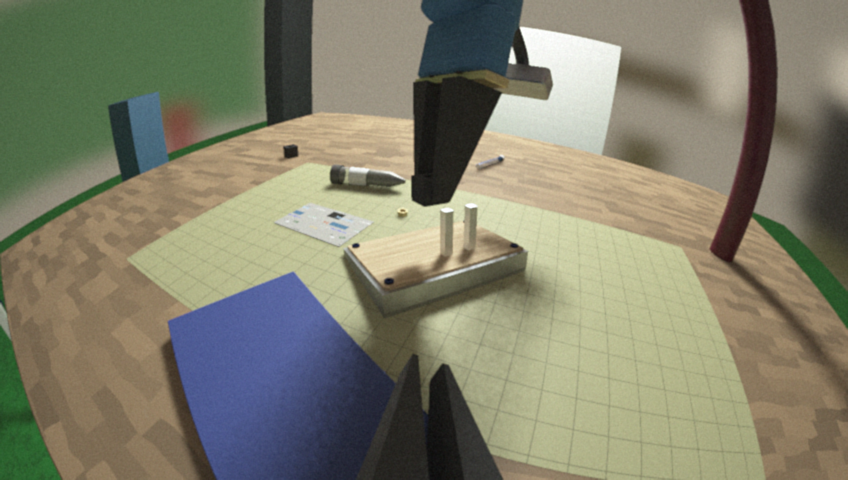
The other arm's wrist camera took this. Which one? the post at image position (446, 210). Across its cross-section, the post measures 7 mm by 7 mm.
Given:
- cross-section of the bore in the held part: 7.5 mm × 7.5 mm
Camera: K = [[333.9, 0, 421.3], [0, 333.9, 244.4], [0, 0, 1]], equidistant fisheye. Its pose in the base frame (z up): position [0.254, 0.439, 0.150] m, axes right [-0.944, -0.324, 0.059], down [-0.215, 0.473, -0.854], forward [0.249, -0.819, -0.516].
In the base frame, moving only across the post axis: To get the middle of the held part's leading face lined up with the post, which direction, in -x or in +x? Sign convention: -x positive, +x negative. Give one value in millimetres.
11.8
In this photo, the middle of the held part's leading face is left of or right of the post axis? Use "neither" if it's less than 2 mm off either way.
Left
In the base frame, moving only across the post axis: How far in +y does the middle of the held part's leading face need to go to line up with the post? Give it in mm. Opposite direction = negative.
-3.5
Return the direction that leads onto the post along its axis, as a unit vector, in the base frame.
[-0.11, 0.10, -0.99]
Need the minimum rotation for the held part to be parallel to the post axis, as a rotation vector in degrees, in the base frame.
[0, 0, 0]
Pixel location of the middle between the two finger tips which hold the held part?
(431,198)
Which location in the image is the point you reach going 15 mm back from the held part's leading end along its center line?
(429,181)
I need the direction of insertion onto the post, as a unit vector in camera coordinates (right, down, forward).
[0.01, 0.92, 0.40]
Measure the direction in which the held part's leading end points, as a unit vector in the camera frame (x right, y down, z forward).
[0.01, 0.92, 0.40]
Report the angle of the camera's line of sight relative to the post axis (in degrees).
72 degrees
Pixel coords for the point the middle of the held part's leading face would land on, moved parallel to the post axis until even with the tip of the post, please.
(429,210)
